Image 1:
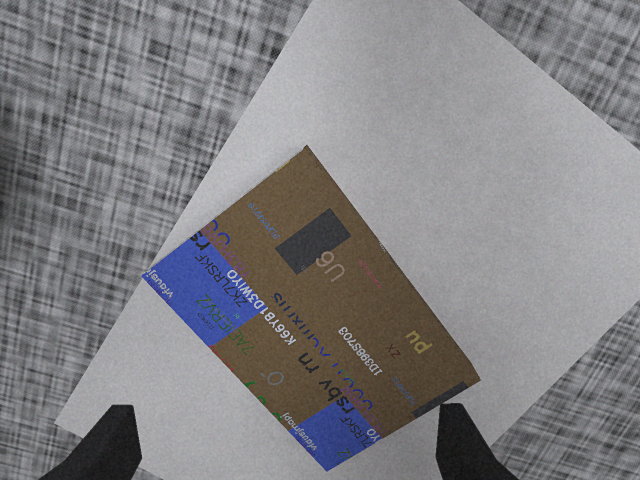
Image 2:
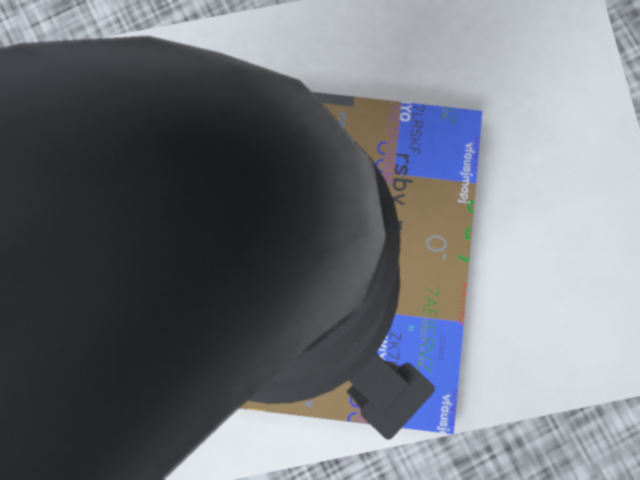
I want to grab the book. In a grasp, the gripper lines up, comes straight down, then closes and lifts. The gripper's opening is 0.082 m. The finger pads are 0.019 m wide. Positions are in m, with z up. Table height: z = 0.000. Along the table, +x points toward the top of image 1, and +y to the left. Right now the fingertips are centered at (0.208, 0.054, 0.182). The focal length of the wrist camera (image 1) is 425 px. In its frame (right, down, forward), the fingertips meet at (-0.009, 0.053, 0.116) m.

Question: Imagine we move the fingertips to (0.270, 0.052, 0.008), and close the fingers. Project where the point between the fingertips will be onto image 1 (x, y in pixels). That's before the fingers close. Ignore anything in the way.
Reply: (311, 146)

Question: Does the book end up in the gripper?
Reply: No.
